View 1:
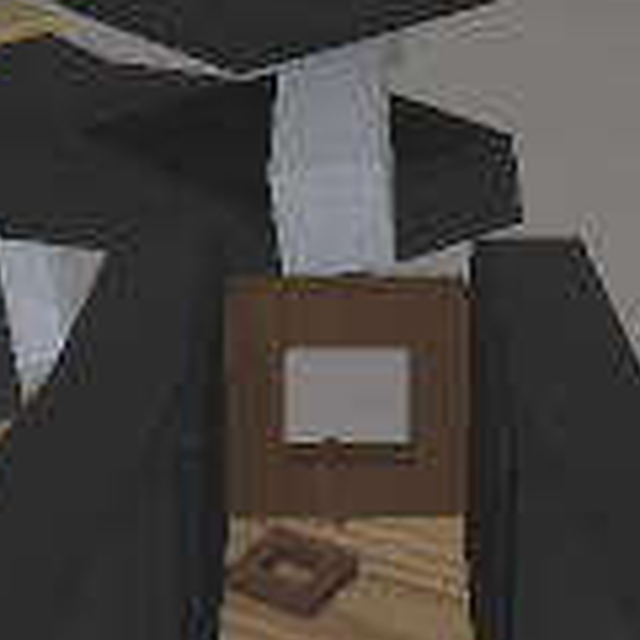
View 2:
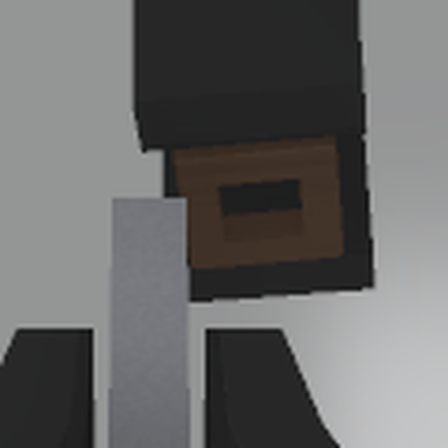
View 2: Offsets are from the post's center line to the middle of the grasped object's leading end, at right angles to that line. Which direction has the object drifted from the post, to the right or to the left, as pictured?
It has drifted to the right.

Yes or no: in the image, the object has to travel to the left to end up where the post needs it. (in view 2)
Yes

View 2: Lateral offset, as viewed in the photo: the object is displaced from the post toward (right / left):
Right
